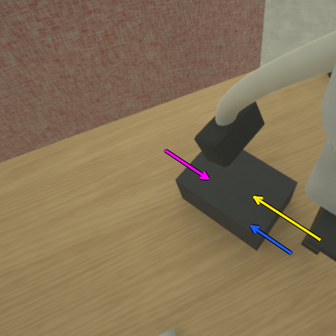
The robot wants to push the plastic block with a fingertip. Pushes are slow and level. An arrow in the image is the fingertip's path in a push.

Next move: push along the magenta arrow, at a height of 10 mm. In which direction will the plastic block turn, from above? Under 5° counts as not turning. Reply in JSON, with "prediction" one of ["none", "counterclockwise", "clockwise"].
{"prediction": "none"}
